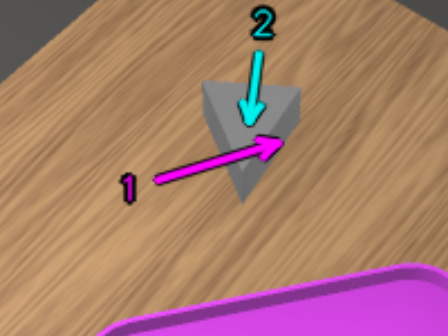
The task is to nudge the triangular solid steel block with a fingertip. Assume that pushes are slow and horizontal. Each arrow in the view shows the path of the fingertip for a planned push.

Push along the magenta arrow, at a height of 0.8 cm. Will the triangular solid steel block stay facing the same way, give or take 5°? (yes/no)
no

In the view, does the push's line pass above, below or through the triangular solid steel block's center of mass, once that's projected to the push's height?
Below it

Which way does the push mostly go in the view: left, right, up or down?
right

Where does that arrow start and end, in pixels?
From (157, 180) to (277, 143)
